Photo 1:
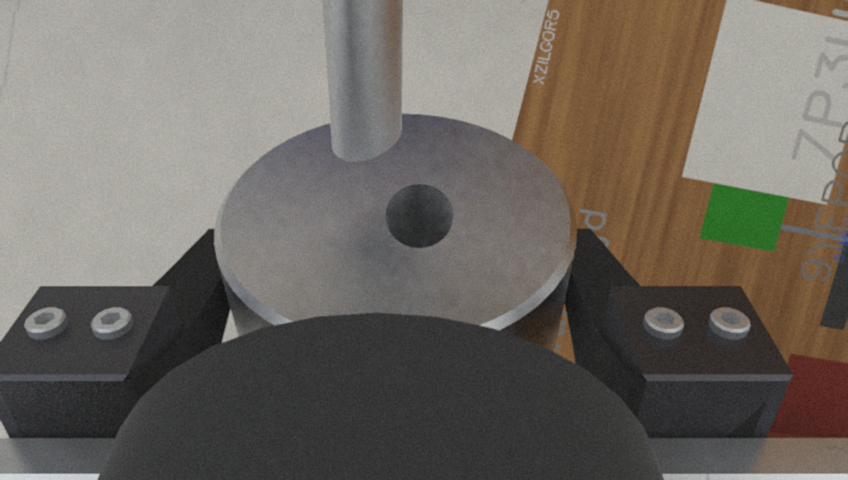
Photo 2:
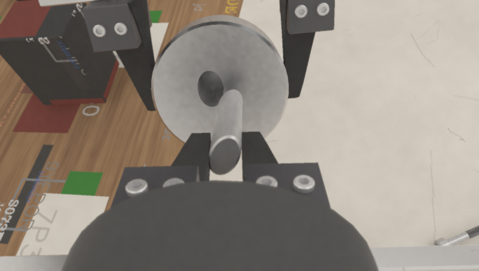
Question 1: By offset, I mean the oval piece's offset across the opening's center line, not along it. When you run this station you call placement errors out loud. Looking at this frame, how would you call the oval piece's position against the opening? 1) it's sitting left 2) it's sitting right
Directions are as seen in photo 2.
2
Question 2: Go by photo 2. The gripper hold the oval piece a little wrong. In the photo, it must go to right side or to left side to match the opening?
Left side
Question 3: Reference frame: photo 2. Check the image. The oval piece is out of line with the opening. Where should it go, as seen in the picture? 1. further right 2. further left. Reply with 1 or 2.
2
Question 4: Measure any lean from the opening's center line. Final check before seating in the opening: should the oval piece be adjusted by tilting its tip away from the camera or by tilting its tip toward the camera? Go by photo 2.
It should be adjusted by tilting its tip 2° away from the camera.
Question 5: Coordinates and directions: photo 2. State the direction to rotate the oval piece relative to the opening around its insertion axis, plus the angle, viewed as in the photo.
counterclockwise, 27°
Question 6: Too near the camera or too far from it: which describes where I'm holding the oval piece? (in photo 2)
Too far from it.
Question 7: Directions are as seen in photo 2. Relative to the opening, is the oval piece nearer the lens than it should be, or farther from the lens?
Farther
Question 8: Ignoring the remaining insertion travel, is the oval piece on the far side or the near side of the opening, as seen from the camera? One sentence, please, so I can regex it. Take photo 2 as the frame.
It is on the far side.
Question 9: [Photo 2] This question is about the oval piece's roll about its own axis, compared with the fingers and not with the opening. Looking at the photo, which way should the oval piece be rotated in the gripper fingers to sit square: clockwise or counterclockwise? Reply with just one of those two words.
counterclockwise
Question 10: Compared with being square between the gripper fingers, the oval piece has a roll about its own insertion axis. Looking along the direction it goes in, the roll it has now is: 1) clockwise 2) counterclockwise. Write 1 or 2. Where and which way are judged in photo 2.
1
